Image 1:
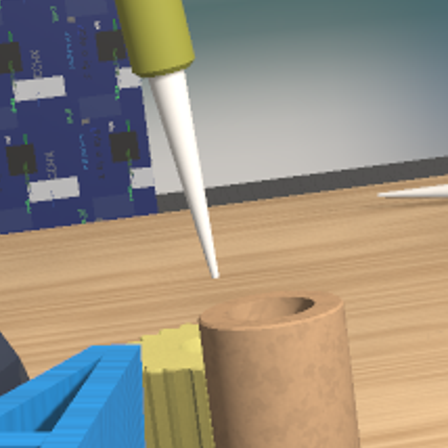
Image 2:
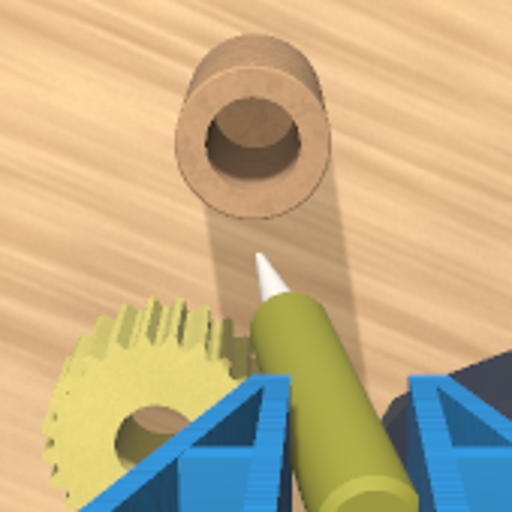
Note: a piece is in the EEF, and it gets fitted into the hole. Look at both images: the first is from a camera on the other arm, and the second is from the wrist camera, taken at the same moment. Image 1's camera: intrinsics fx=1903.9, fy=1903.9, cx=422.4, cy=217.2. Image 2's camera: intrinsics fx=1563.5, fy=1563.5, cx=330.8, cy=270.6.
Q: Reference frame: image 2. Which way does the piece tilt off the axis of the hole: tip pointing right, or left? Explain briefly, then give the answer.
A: Tip at (259, 256)
50 mm back along its center line: (305, 368)
If it were straight, that would be at (257, 363)
The difference has a component of 48.1 px right
At about 8.59 px/mm, that's 48.1 / 8.59 = 5.6 mm
Its tail end leans asin(5.6 / 50) = 6° that way, so its tip points left
Answer: Left

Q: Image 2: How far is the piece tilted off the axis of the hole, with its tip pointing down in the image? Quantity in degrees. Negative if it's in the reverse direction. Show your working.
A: Tip at (259, 256)
50 mm back along its center line: (305, 368)
If it were straight, that would be at (257, 363)
The difference has a component of 6.2 px down in the image
At about 8.16 px/mm, that's 6.2 / 8.16 = 0.8 mm
Its tail end leans asin(0.8 / 50) = 1° that way, so its tip points up in the image
Answer: -1

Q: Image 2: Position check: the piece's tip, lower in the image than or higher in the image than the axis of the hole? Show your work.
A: Tip at (259, 256), hole at (253, 144)
Gap along the axis ≈ 3.1 mm
Pushed straight in, it lands at (259, 251)
Its miss has a component of 106.8 px down in the image
Scale that way ≈ 6.62 px/mm
Offset = 106.8 / 6.62 = 16.1 mm
Answer: Lower
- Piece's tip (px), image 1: (215, 277)
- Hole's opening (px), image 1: (270, 308)
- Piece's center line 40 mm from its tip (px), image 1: (157, 39)
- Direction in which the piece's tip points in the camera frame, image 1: [0.20, 0.95, 0.24]
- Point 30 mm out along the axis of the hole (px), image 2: (250, 186)
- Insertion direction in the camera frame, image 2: [-0.04, -0.26, 0.97]
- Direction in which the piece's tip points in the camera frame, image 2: [-0.15, -0.27, 0.95]
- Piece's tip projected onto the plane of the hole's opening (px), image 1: (217, 295)

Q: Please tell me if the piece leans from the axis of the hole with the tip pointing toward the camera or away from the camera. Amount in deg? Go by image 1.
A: Away, 2 degrees

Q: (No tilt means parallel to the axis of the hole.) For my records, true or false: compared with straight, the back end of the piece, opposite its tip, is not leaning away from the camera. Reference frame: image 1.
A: True
